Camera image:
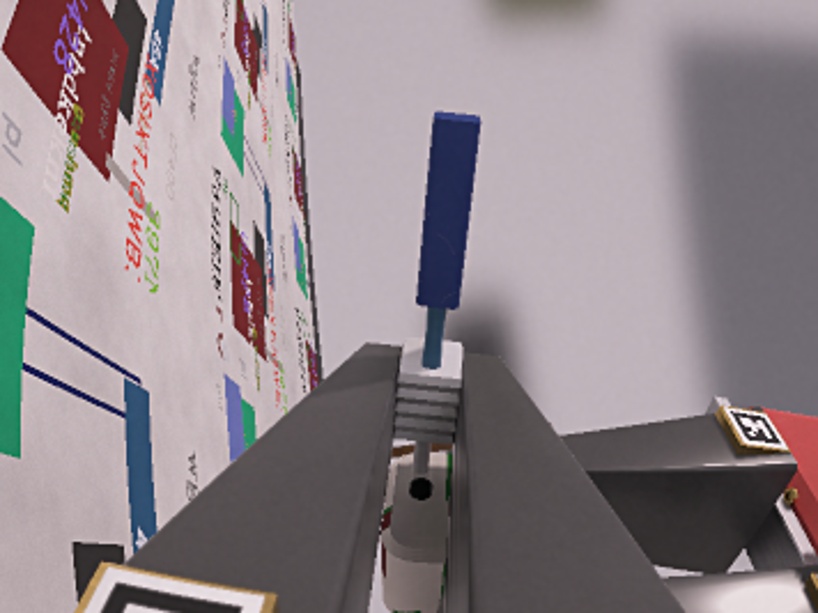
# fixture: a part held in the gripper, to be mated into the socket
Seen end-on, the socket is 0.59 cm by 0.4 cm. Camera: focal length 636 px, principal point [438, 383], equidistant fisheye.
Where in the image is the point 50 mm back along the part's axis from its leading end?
[445, 232]
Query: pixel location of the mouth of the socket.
[421, 488]
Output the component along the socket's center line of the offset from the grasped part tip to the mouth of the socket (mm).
0.3 mm
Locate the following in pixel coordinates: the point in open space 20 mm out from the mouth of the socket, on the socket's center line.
[424, 408]
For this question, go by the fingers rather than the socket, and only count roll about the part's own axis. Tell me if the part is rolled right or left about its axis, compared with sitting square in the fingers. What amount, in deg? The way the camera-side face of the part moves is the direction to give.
Unclear from this view: probably between 19° left and 11° right. I'd look again from closer, or from another side.
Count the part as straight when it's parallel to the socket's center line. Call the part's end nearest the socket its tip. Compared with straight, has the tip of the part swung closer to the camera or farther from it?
closer
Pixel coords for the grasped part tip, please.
[420, 466]
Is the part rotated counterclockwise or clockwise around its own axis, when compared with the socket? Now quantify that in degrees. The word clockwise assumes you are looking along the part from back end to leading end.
Can't tell exactly from this view: somewhere between 24° clockwise and 6° counterclockwise. I'd look again from closer, or from another side.
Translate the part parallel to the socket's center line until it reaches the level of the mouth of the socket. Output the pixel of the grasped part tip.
[420, 467]
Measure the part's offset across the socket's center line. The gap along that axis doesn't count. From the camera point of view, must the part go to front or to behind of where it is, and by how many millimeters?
To front, 6.3 mm
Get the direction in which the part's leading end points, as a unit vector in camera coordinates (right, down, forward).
[-0.10, 0.85, 0.52]
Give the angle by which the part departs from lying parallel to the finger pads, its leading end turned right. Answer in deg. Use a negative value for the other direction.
0
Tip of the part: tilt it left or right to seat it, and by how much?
Right by 3°
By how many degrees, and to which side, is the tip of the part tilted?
3° to the left
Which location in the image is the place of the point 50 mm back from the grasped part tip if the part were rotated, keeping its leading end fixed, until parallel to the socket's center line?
[430, 236]
